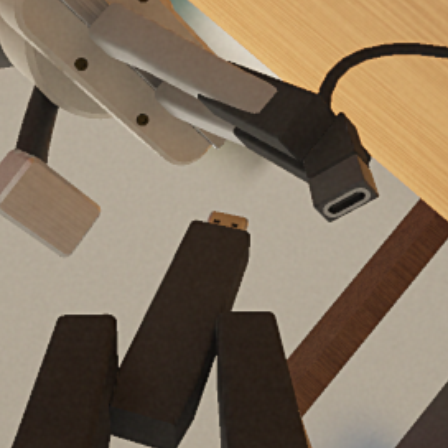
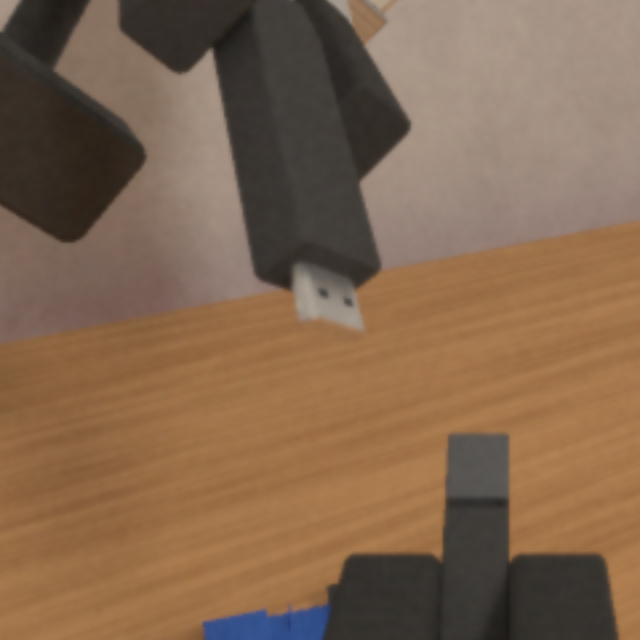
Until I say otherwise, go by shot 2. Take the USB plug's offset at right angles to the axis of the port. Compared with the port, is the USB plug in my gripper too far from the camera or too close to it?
It's too close to the camera.
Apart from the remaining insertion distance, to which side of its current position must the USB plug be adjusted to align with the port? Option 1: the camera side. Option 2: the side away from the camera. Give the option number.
2
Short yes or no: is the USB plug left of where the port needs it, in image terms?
Yes
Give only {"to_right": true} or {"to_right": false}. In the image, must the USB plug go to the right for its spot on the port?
{"to_right": true}
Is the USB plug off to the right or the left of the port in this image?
The left
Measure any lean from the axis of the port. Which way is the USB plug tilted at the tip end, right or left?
Right
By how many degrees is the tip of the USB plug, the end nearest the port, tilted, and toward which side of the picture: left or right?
18° to the right
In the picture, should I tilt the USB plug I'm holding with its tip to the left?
Yes
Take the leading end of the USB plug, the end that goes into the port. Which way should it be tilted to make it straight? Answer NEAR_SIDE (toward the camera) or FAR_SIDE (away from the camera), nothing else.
NEAR_SIDE
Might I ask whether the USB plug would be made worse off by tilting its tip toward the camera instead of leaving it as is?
No
